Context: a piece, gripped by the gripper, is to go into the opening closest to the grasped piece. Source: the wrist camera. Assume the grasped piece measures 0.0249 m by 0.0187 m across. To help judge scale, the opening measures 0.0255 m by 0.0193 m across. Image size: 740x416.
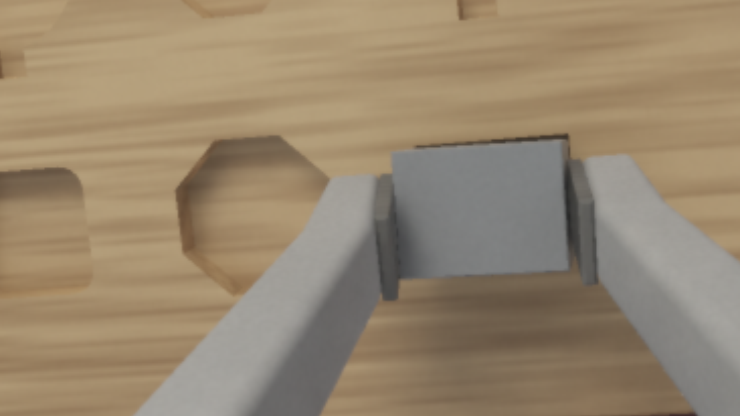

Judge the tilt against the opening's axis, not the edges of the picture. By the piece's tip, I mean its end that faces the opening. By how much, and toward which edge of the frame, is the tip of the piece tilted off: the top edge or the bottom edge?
6° toward the bottom edge
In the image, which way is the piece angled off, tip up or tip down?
Tip down
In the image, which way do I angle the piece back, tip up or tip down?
Tip up
